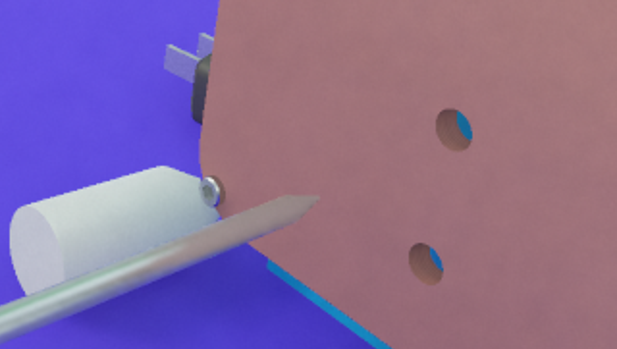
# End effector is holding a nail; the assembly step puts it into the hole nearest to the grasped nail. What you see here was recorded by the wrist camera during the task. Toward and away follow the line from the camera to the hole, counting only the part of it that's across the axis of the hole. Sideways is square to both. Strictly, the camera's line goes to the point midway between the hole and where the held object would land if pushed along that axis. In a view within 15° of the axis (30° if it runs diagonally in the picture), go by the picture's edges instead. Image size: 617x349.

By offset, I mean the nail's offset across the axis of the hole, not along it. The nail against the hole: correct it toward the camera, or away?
toward the camera
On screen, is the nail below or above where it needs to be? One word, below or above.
below
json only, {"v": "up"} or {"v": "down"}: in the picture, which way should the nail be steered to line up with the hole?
{"v": "up"}
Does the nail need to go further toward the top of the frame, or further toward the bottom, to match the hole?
Further toward the top
